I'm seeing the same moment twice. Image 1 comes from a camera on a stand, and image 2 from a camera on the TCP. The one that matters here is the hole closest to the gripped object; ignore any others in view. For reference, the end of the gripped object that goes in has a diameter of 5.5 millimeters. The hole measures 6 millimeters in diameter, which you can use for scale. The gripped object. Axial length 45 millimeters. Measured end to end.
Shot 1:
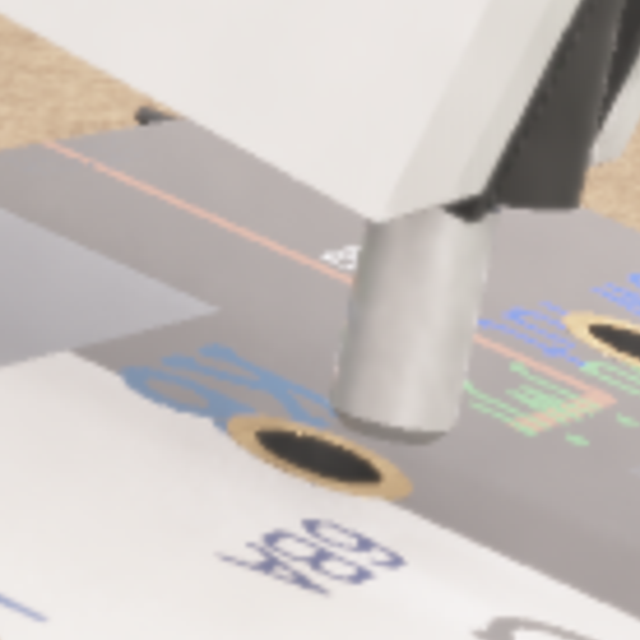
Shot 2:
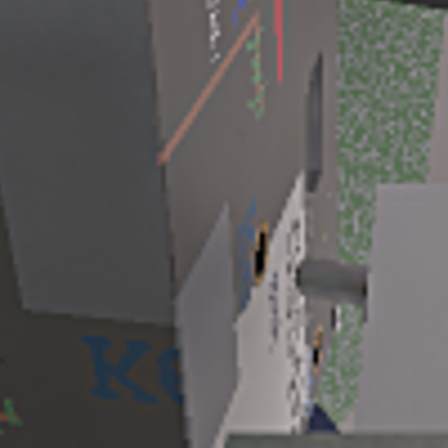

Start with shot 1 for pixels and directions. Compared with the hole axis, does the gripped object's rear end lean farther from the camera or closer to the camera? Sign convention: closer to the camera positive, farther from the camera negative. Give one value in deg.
-5

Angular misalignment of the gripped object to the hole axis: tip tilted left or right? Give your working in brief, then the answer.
Tip at (387, 433)
10 mm back along its center line: (435, 202)
If it were straight, that would be at (469, 215)
The difference has a component of 37.0 px left
At about 23.92 px/mm, that's 37.0 / 23.92 = 1.5 mm
Its rear end leans asin(1.5 / 10) = 9° that way, so its tip points right
So: Right

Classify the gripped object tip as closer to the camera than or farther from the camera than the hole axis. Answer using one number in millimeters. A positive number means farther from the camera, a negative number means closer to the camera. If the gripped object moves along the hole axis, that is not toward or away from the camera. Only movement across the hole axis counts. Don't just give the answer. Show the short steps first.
Shot 1: tip at (387, 433), hole at (318, 457)
Shot 2: tip at (299, 274), hole at (260, 253)
Let g be the gap along the axis, d the offset away from shot 1's camera, and s the offset to the right in shot 1
s ≈ 2.4 mm
In shot 1 it looks 2.0 mm out along the axis: 0.96 g + 0.27 d = 2.0
In shot 2 it looks 2.1 mm across the axis (down is positive): -0.59 d - 0.81 s = 2.1
Solving: g = 4.0 mm, d = -6.9 mm
So: -6.9

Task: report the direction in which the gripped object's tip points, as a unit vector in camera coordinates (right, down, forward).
[-0.17, 0.95, 0.26]

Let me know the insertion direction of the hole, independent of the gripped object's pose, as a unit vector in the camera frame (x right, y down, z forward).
[-0.31, 0.88, 0.36]

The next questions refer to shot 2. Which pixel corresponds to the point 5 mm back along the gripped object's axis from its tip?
(335, 280)

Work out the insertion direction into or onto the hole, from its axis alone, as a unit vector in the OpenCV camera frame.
[-0.99, -0.10, 0.05]

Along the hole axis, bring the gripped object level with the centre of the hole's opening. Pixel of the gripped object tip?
(270, 271)

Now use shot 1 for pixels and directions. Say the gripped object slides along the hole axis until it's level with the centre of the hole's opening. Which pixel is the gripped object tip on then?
(356, 517)

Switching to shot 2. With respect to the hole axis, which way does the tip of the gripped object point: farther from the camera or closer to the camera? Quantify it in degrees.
9° farther

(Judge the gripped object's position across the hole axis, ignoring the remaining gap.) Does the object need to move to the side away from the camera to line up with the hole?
No

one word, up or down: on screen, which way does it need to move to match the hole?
up

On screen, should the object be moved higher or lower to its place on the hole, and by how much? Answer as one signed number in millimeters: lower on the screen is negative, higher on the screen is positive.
+2.1 mm
